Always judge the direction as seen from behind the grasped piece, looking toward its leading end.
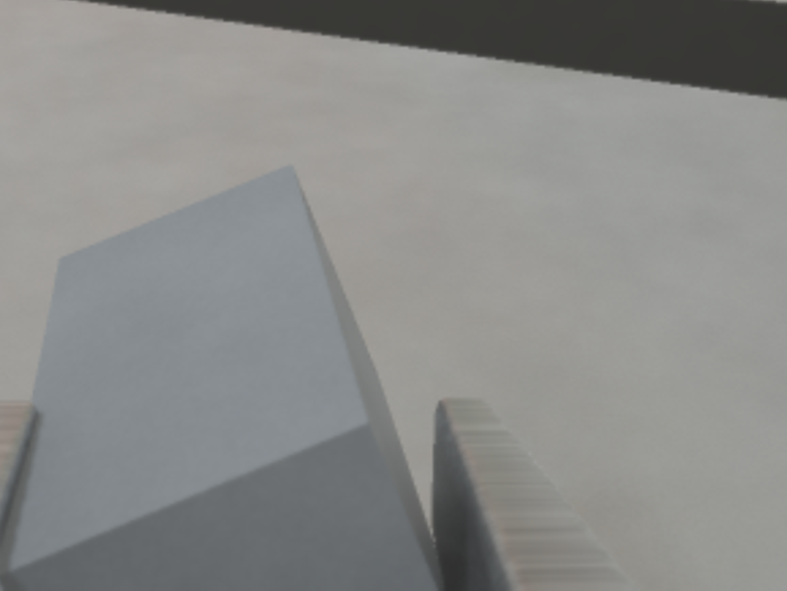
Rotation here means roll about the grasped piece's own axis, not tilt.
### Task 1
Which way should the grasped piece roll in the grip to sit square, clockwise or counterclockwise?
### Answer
clockwise

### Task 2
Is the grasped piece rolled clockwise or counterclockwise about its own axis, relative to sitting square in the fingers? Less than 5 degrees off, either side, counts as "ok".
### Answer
counterclockwise
